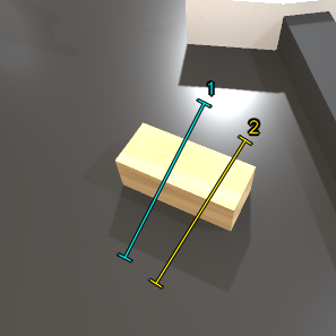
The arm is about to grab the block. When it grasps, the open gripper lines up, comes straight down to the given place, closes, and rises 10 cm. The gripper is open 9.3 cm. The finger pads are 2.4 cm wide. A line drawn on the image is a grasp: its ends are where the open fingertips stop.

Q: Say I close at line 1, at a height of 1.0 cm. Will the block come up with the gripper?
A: Yes
